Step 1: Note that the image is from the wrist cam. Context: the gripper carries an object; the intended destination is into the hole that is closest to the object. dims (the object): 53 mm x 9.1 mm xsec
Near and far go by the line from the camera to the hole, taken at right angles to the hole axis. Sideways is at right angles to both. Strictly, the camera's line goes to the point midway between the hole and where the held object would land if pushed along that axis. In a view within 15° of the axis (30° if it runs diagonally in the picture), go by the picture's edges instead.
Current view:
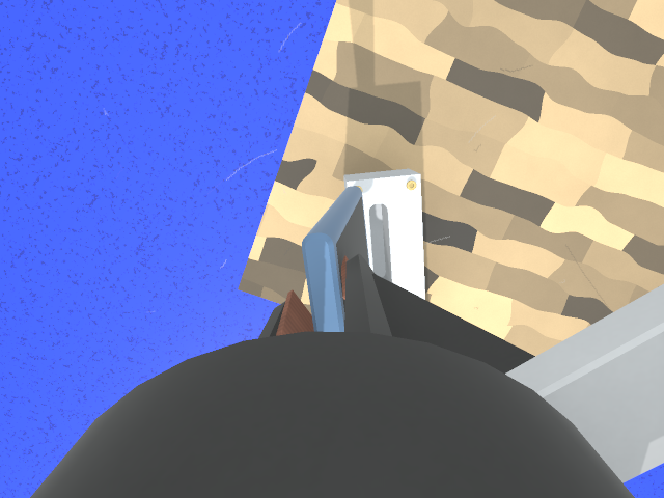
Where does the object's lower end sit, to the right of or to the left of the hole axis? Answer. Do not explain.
Left

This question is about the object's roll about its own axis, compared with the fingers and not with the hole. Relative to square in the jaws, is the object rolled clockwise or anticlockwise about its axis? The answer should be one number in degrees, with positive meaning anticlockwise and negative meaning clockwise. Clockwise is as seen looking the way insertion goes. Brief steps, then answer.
Across its tip, its midline runs from [351, 238] to [364, 237]
Square in the fingers, that would run from [352, 241] to [363, 234]
So it's rolled about 27° clockwise
Final answer: -27

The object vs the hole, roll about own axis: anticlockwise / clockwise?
Anticlockwise

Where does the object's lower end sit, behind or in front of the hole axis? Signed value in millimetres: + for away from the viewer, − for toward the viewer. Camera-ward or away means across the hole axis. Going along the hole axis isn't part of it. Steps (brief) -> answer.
Tip at [358, 238], hole at [381, 250]
Gap along the axis ≈ 28.5 mm
Pushed straight in, it lands at [354, 225]
Its miss has a component of 33.1 px toward the viewer
Scale that way ≈ 1.68 px/mm
Offset = 33.1 / 1.68 = 19.7 mm
Final answer: -19.7
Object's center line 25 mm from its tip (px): [352, 252]
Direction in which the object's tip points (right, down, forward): [0.15, -0.28, 0.95]
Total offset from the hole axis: 21.6 mm
